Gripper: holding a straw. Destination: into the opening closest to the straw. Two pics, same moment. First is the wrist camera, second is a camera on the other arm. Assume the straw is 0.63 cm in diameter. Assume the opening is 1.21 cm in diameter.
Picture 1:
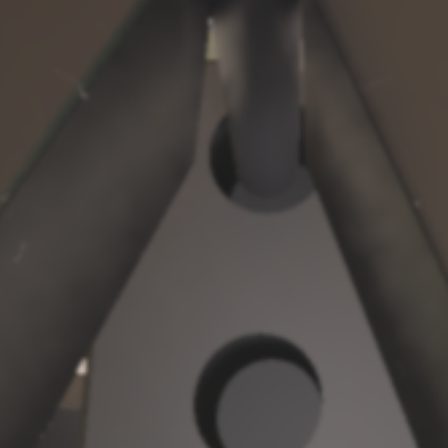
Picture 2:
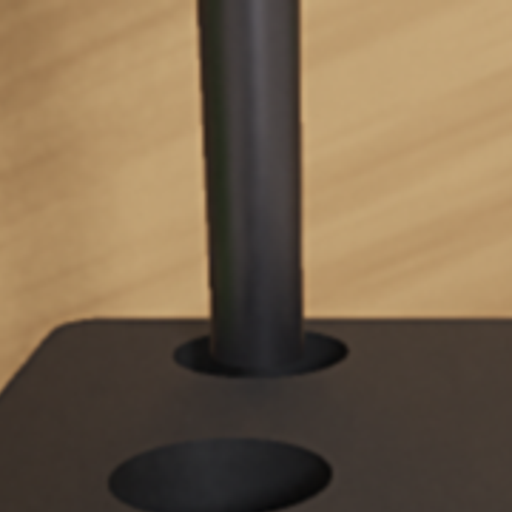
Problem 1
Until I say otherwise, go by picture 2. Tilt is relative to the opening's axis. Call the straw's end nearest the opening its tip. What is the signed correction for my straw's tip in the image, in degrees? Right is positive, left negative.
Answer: 2°

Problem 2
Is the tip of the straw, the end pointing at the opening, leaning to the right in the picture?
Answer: No

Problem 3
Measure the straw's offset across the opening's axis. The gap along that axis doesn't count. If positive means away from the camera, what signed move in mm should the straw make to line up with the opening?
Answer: +1.4 mm

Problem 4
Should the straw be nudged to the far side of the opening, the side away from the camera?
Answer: Yes
